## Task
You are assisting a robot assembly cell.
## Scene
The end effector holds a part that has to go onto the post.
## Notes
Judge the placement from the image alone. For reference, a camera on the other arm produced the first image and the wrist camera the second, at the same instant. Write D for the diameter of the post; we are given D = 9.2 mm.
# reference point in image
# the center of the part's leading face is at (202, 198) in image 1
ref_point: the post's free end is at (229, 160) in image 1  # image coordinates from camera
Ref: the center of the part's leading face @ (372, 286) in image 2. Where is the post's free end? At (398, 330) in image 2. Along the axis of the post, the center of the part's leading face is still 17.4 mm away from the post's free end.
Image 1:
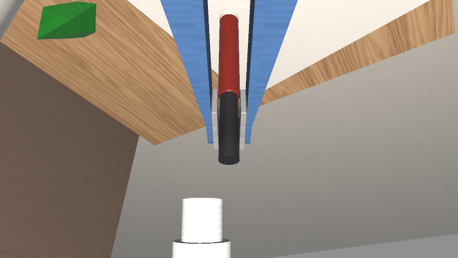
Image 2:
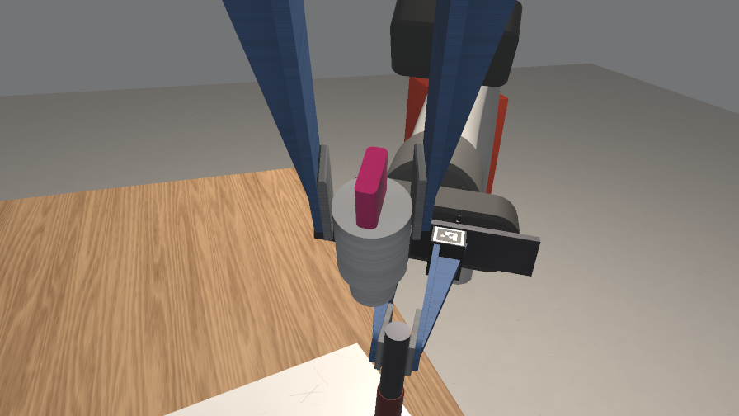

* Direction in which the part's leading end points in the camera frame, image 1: [0.00, -0.97, 0.24]
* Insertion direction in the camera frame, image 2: [-0.05, 0.82, 0.57]
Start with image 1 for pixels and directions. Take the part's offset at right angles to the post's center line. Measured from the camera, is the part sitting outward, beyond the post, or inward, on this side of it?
Inward
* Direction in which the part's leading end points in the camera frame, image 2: [0.01, 0.63, 0.78]
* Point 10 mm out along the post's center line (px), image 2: (400, 310)
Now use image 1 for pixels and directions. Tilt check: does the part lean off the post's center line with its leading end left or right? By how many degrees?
1° left
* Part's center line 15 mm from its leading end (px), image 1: (201, 237)
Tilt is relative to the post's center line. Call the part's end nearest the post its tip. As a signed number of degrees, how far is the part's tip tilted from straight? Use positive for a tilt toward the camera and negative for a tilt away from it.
+17°
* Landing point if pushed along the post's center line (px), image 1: (204, 158)
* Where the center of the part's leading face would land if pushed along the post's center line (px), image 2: (370, 321)
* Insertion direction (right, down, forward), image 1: [0.00, -0.86, 0.51]
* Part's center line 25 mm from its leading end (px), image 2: (372, 245)
